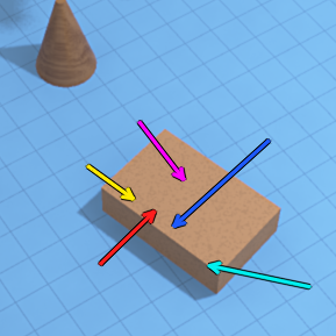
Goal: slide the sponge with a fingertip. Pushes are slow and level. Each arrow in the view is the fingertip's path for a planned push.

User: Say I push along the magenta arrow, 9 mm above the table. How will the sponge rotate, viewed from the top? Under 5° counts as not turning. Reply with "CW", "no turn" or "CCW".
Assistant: CW
